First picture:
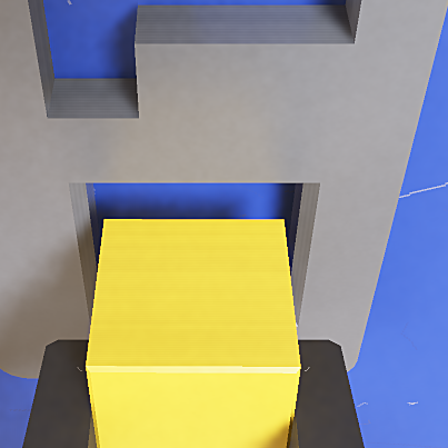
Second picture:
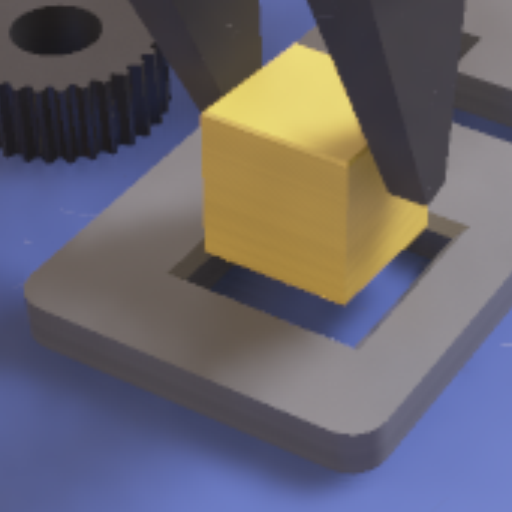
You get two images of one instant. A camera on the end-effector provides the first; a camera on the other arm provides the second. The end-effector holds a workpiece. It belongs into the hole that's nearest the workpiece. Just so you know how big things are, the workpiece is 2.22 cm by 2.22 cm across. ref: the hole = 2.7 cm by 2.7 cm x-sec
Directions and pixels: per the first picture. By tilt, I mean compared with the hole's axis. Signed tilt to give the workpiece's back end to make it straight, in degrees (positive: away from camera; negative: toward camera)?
+4°

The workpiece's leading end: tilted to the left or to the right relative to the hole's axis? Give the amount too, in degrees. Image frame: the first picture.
0°

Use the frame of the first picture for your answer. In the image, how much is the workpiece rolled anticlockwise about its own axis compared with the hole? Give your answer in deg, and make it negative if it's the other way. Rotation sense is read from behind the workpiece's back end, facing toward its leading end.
0

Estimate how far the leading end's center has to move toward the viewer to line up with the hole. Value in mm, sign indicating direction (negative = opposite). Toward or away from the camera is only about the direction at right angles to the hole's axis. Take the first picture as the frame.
0.7

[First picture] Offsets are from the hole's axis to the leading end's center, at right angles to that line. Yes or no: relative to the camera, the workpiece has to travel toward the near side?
Yes

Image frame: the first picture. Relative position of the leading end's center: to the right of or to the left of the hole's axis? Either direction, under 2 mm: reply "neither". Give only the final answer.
neither
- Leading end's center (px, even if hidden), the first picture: (194, 276)
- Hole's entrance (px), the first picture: (194, 261)
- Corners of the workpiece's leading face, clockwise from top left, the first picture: (108, 219), (279, 219), (269, 327), (118, 327)
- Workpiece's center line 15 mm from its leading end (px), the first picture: (193, 372)
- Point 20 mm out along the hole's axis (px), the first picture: (194, 397)
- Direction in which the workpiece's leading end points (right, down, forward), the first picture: [0.01, -0.64, 0.77]
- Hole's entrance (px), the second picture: (321, 249)
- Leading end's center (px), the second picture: (317, 241)
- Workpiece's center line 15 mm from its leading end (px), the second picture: (319, 148)
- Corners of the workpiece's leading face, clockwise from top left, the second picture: (209, 253), (294, 181), (422, 229), (343, 305)
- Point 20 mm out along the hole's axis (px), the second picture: (317, 132)
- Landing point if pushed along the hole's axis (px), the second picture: (318, 252)
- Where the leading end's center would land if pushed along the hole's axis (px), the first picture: (194, 264)
